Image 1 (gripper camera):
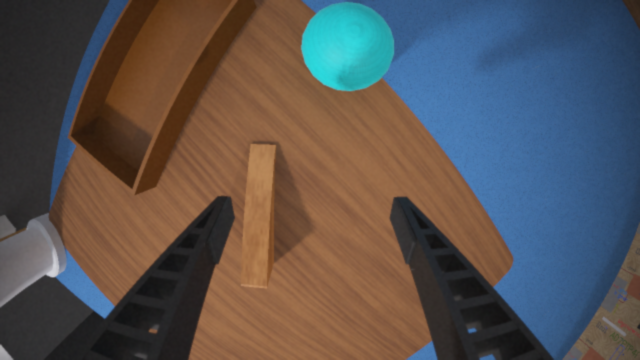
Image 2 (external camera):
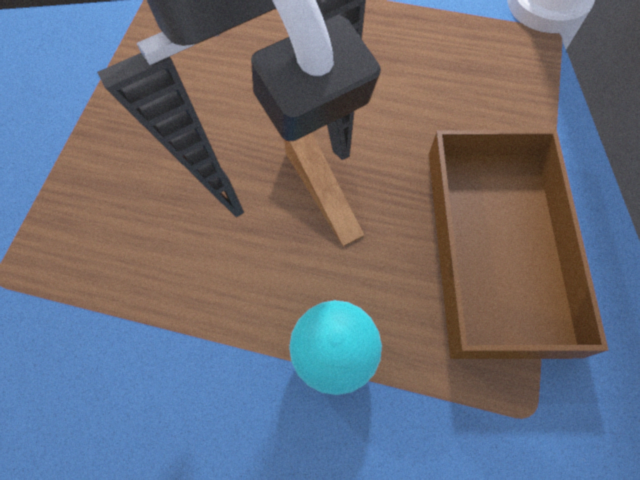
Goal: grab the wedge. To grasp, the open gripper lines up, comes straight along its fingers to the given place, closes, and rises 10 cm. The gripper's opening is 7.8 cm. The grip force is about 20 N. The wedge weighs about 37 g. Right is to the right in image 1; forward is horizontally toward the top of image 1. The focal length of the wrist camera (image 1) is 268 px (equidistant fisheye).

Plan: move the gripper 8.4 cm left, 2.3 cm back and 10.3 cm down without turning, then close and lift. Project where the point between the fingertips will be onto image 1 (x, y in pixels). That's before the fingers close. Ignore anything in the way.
(220, 200)

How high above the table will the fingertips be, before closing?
0.7 cm

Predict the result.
A finger hits the wedge on the way in.
